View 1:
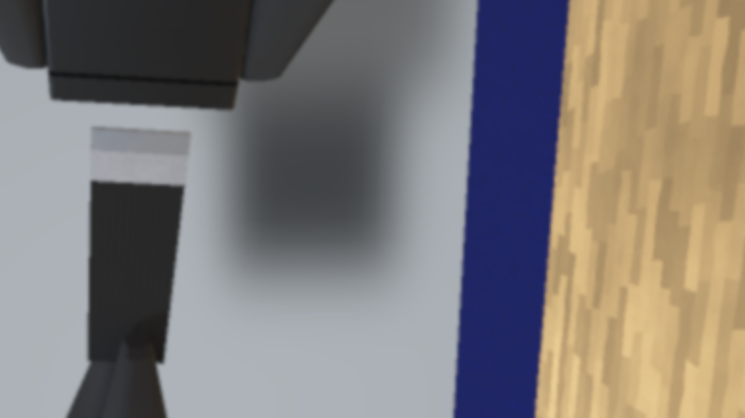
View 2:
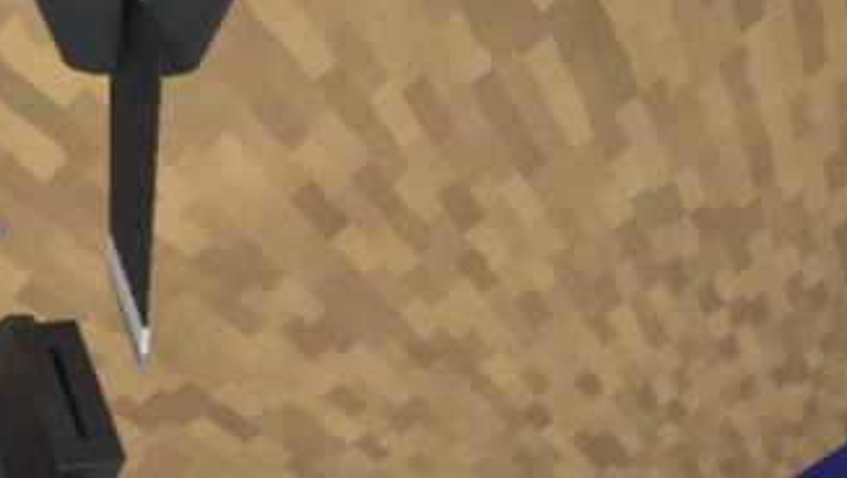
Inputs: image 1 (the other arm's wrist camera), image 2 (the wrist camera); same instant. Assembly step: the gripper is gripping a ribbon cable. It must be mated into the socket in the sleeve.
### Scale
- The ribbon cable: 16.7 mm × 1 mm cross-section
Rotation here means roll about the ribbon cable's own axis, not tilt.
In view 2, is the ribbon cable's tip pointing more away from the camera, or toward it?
Away

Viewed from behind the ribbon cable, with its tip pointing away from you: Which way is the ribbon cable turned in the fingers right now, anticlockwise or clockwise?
Anticlockwise
